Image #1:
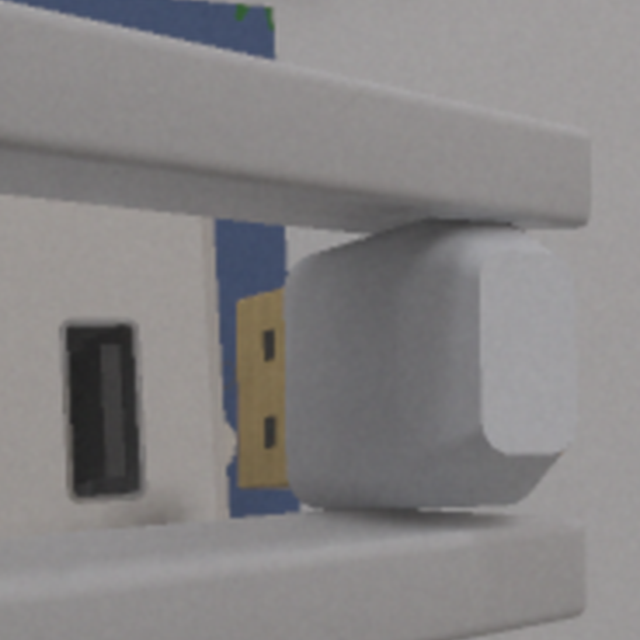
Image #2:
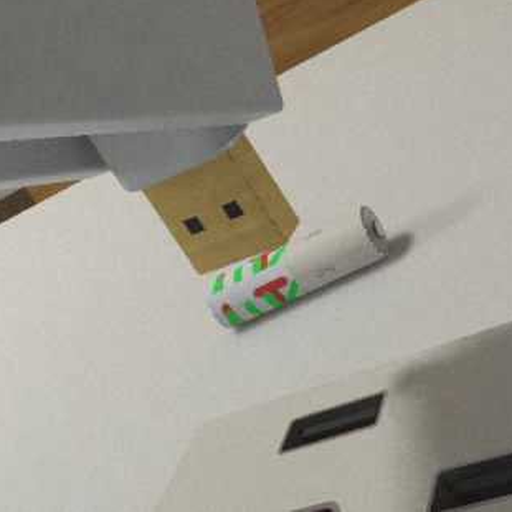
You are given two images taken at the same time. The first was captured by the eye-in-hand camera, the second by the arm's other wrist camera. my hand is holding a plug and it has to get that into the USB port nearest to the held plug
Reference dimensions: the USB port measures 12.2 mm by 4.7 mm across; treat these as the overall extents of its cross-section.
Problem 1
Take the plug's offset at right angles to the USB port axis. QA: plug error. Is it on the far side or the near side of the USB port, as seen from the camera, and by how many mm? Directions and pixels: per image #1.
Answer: Far side, 4.4 mm
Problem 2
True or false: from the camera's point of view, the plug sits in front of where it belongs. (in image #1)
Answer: False
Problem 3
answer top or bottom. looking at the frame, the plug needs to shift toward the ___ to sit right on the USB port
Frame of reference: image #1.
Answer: top
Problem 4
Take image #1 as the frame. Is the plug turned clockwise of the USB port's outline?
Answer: Yes.
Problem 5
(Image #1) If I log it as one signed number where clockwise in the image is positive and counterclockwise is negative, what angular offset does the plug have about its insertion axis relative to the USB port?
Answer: 2°
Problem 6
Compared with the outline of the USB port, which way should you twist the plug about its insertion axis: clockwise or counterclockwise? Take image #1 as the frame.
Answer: Twist it counterclockwise.
